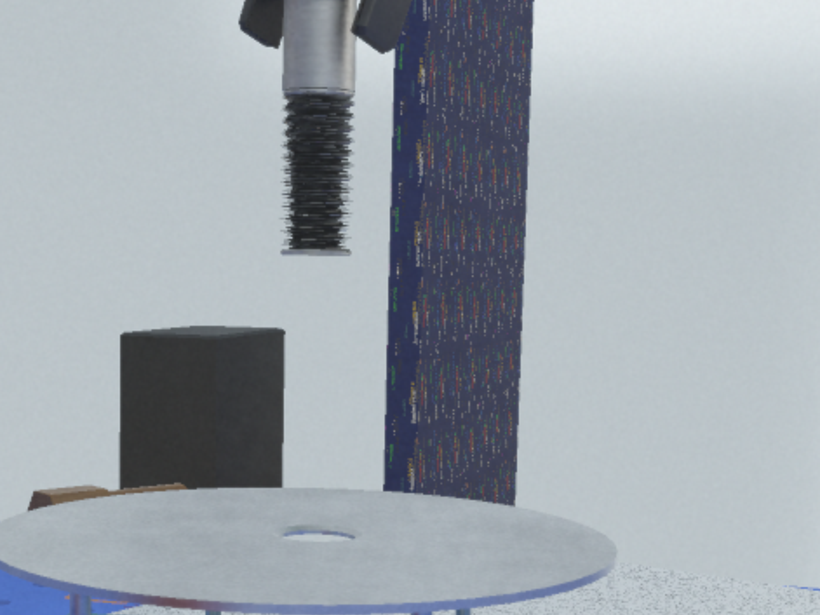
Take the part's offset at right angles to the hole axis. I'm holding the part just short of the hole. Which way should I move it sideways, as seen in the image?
Right.
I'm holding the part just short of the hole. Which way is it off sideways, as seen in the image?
Left.
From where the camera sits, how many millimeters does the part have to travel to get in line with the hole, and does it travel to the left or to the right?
1.8 mm, to the right
